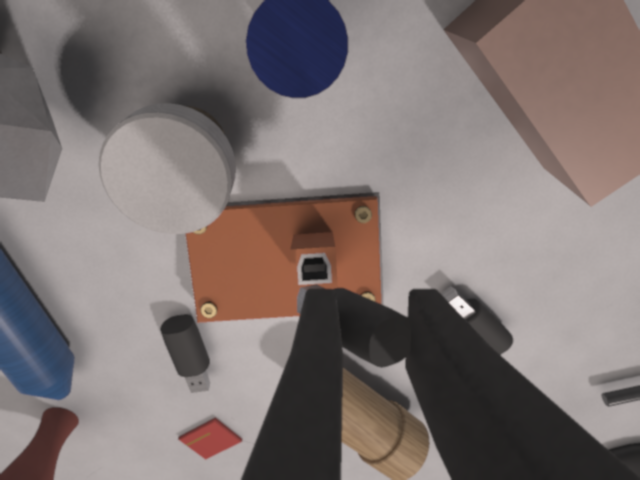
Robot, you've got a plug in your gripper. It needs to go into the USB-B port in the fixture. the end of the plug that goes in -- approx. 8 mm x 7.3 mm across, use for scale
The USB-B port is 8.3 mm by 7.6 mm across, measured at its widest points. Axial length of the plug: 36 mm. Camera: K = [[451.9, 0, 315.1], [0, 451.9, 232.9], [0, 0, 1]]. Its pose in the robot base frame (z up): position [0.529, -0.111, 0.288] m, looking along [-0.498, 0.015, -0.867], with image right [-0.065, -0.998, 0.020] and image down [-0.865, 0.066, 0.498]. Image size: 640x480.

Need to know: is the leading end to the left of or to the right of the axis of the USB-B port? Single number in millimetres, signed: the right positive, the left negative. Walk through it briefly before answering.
Leading end at (308, 297), USB-B port at (314, 268)
Gap along the axis ≈ 10.9 mm
Pushed straight in, it lands at (308, 285)
Its miss has a component of 5.0 px to the left
Scale that way ≈ 3.16 px/mm
Offset = 5.0 / 3.16 = 1.6 mm
Answer: -1.6

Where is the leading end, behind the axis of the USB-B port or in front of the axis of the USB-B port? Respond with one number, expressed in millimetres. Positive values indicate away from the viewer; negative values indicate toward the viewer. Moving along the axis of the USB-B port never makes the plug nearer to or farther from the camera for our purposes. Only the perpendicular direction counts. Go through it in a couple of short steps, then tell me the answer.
Leading end at (308, 297), USB-B port at (314, 268)
Gap along the axis ≈ 10.9 mm
Pushed straight in, it lands at (308, 285)
Its miss has a component of 16.4 px away from the viewer
Scale that way ≈ 3.02 px/mm
Offset = 16.4 / 3.02 = 5.4 mm
Answer: 5.4

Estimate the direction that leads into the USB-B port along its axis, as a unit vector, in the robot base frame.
[-0.30, 0.00, -0.95]

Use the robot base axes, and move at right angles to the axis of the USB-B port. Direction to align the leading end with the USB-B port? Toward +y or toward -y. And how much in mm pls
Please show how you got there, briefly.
Move to the right ≈ 1.6 mm, along [-0.09, -1.00, 0.03]
Move away from the viewer ≈ -5.4 mm, along [-0.95, 0.10, 0.30]
y: 1.6 × -1.0 + -5.4 × 0.1 = -2.1 mm
Answer: 2.1 mm -y

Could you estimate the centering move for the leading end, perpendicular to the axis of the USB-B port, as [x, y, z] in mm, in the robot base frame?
[5.0, -2.1, -1.6]

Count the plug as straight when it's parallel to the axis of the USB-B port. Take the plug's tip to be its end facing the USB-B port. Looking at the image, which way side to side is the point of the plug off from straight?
Left

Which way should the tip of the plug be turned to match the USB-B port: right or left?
Right

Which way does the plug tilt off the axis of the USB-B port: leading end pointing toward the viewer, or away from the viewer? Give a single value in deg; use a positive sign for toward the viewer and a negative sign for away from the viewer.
-3

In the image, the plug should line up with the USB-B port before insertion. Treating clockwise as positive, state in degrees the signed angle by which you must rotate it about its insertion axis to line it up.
-4°

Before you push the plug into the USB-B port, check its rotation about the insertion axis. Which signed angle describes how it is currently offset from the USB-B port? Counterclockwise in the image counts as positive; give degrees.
-4°

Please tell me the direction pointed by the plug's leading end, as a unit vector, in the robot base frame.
[-0.24, 0.54, -0.81]
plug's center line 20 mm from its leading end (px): (349, 318)
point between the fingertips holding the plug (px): (371, 331)
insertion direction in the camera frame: [0.00, -0.22, 0.98]
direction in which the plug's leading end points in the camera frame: [-0.54, -0.16, 0.83]
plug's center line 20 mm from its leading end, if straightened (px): (306, 325)
